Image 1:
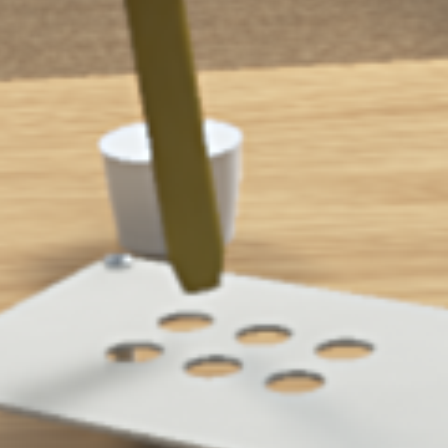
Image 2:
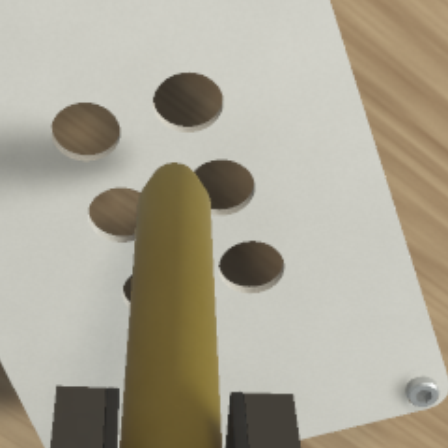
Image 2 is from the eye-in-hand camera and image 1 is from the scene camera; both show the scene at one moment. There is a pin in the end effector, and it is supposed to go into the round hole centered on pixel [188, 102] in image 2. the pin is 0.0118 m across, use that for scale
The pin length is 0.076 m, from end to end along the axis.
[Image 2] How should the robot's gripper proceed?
Tilt the pin's tail end 8° away from the viewer, pivoting on its tip. Shift the pin 3 mm to the right and 9 mm toward the viewer. Then push it straight in.
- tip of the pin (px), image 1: (201, 288)
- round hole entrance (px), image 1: (185, 321)
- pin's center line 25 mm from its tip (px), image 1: (181, 166)
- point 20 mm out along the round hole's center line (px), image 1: (179, 228)
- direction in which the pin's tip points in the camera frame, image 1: [0.17, 0.93, 0.31]
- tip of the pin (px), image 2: (174, 184)
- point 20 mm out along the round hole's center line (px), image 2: (191, 173)
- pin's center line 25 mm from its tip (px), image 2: (173, 268)
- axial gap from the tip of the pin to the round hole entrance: 10 mm
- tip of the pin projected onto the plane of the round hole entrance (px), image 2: (173, 149)
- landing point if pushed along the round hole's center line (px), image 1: (204, 336)
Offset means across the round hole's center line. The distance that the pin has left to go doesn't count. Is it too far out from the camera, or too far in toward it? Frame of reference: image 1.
Too far in toward the camera, 9 mm.
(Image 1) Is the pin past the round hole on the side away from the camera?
No
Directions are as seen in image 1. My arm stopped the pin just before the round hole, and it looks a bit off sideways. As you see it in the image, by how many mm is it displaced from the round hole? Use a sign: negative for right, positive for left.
-4 mm
